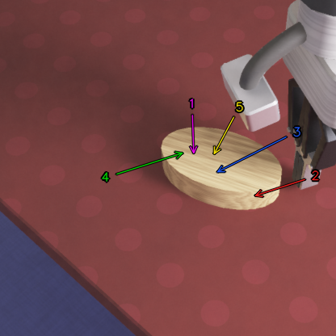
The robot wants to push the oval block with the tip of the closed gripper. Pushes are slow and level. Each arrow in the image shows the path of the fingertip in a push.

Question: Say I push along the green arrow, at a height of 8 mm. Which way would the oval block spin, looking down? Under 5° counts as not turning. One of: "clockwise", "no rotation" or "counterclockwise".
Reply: clockwise
